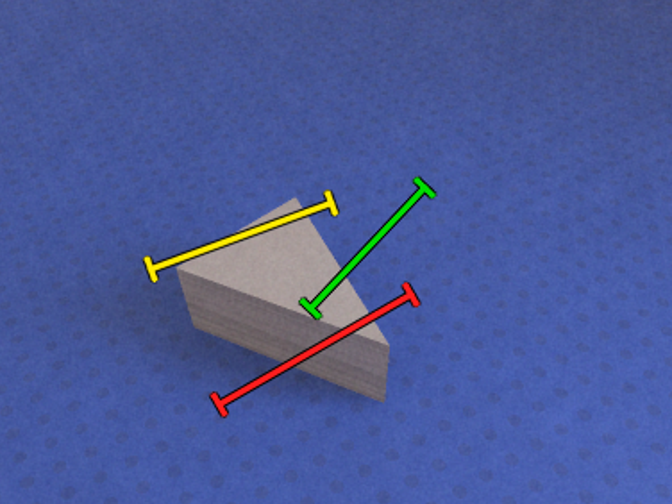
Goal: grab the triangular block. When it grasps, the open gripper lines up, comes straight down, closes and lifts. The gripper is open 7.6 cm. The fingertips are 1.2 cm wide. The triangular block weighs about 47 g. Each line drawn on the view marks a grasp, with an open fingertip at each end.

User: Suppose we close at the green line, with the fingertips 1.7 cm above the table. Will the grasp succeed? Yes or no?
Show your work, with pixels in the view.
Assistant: Open fingertips: (310, 308) and (424, 187)
Way in: a finger hits the triangular block at (321, 291).
Answer: No
